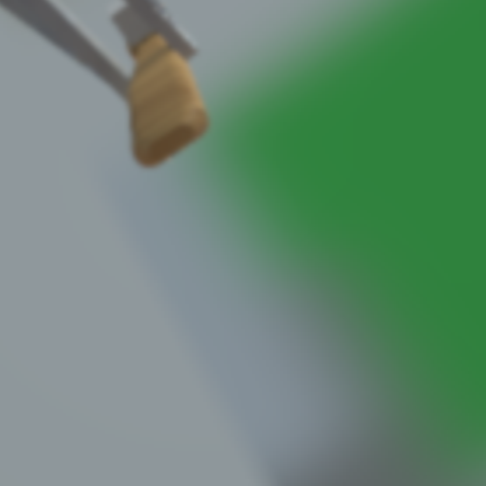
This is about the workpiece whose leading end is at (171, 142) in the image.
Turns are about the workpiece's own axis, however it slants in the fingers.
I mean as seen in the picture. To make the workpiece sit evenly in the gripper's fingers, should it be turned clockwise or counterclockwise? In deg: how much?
10° counterclockwise
